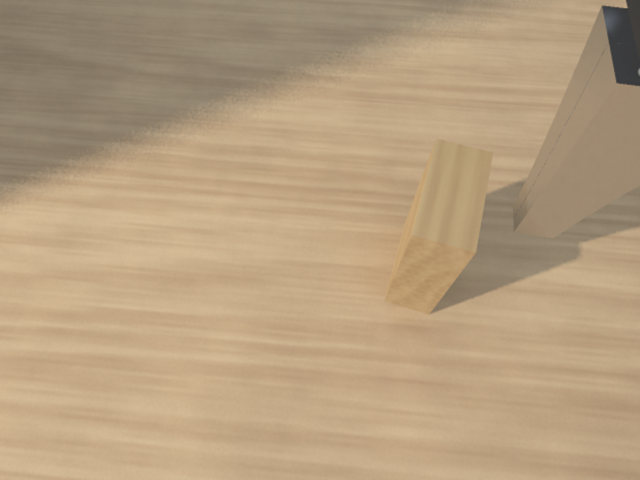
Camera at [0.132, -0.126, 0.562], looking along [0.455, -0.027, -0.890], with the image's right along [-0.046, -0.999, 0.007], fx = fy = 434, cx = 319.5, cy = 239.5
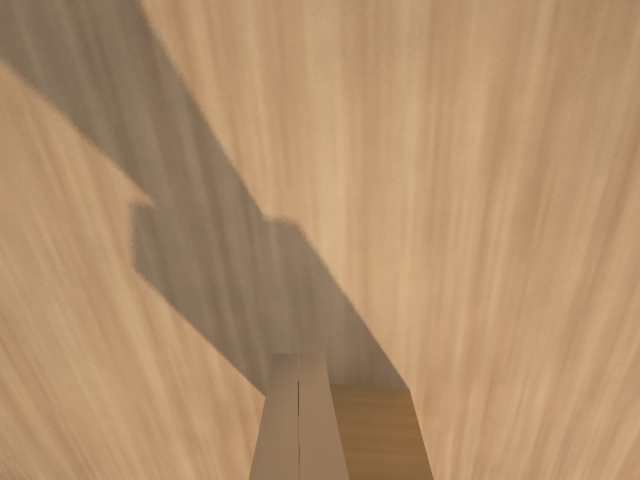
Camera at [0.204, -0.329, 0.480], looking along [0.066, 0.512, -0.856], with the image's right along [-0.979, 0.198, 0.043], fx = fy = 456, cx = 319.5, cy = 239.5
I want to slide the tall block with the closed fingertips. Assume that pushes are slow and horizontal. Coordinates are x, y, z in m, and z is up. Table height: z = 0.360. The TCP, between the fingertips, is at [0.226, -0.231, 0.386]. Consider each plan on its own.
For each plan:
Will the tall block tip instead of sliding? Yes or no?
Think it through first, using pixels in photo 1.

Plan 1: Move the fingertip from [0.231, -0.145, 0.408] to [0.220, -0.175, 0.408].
Center of mass: [432, 235]
Path: [351, 196] to [426, 216]
The push is 0.048 m up, and the edge of the base is 0.011 m past the center of mass.
Tipping takes table friction over about 0.2, and most tables have more.
Answer: Yes

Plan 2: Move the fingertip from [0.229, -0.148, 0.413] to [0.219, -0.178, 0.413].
Center of mass: [432, 235]
Path: [359, 192] to [435, 213]
The push is 0.053 m up, and the edge of the base is 0.011 m past the center of mass.
Tipping takes table friction over about 0.2, and most tables have more.
Answer: Yes
